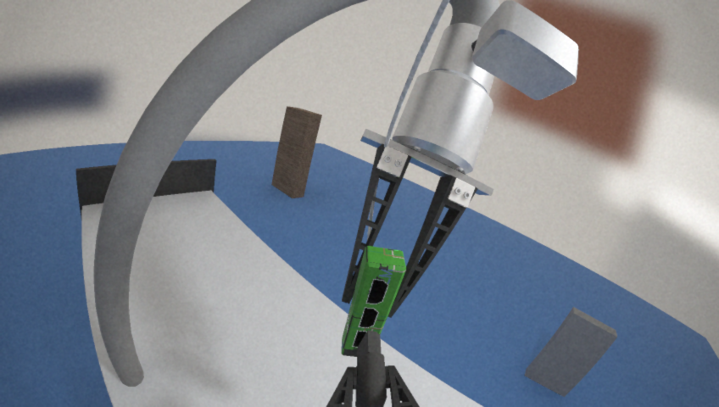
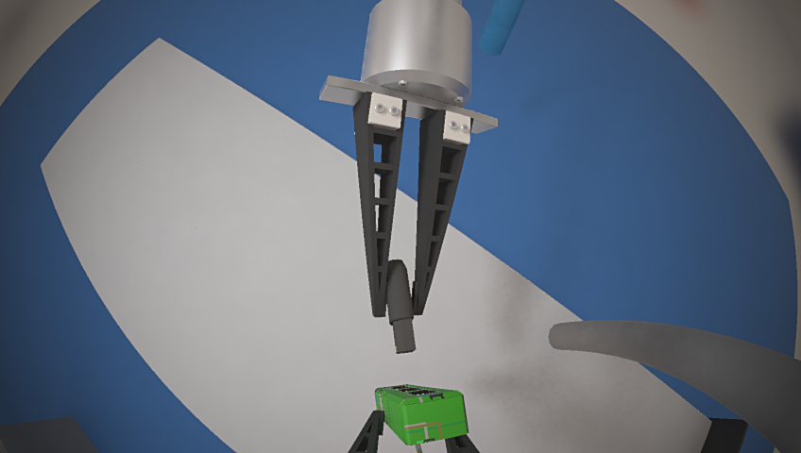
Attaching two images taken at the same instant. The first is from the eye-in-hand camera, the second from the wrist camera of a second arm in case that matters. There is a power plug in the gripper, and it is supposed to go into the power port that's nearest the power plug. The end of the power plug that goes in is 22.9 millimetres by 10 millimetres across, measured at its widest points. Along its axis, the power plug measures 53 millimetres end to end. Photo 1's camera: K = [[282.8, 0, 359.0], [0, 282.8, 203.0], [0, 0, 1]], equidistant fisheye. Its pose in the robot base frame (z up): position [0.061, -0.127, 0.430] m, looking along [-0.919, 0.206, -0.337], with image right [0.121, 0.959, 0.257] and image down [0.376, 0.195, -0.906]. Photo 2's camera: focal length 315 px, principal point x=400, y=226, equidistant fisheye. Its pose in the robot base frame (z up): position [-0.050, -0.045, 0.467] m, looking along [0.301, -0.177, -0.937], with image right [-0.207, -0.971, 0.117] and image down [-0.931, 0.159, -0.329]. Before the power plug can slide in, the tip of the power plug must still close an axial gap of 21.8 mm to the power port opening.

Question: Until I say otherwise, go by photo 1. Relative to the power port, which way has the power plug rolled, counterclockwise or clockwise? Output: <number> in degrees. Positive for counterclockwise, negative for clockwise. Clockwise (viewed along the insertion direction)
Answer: -7.3
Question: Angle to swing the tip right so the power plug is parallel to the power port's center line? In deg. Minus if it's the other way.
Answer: 0.0
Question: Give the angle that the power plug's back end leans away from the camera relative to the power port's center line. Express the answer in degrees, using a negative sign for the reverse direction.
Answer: 0.0
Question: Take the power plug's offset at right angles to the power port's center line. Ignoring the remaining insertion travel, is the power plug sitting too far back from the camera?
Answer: No.
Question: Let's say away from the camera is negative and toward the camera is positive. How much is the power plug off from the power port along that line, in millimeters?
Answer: +2.1 mm
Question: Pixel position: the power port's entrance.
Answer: x=368, y=318
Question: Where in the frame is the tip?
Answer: x=369, y=340
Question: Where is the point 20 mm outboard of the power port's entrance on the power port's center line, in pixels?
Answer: x=369, y=340
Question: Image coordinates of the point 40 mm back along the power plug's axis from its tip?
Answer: x=370, y=392
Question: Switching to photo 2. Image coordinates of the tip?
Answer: x=405, y=352
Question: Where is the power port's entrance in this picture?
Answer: x=408, y=389
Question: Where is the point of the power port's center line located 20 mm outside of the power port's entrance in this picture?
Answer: x=404, y=355
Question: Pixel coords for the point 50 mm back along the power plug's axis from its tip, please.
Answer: x=394, y=269
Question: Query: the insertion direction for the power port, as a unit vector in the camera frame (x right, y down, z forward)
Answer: [0.13, 0.89, -0.43]
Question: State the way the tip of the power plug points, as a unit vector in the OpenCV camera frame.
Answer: [0.13, 0.89, -0.43]
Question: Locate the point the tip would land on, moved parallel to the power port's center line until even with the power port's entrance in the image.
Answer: x=410, y=389
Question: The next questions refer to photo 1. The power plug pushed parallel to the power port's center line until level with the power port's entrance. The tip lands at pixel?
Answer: x=368, y=316
